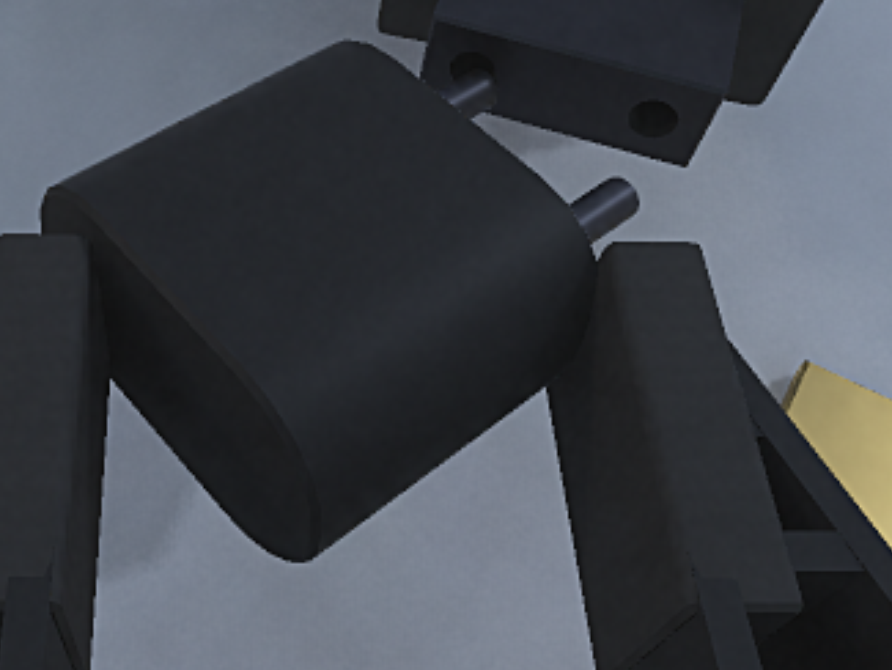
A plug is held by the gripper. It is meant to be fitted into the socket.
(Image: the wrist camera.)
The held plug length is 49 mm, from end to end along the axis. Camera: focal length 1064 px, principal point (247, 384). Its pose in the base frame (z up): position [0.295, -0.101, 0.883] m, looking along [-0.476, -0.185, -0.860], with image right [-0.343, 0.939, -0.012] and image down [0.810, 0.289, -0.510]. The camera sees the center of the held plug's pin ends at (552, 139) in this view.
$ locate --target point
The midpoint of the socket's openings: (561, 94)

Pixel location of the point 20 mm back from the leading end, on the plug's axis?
(409, 227)
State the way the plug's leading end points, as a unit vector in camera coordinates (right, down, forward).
[0.78, -0.50, 0.37]
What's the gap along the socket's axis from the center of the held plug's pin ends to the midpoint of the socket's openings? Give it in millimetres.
5.9 mm
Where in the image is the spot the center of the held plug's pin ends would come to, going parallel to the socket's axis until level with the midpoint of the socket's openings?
(563, 100)
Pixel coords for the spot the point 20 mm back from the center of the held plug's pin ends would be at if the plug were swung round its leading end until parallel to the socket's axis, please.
(509, 285)
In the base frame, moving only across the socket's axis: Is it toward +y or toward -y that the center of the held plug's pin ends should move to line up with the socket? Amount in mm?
0.4 mm -y
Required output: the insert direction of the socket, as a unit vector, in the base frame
[-1.00, 0.00, -0.04]
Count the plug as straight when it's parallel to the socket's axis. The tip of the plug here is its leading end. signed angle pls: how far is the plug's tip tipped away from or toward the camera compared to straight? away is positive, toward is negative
+3.7°
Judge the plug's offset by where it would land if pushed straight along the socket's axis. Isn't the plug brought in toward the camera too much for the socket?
No
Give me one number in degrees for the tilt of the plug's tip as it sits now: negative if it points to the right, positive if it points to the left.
-31.3°
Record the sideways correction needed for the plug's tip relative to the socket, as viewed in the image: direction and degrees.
Left, 31.3°
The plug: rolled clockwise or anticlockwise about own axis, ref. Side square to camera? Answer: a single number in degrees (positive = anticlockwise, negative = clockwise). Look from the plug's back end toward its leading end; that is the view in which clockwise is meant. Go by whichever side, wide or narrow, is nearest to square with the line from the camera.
28.6
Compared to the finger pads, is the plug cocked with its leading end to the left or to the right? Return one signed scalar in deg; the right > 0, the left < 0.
52.0
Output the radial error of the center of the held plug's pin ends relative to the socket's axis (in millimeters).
0.8
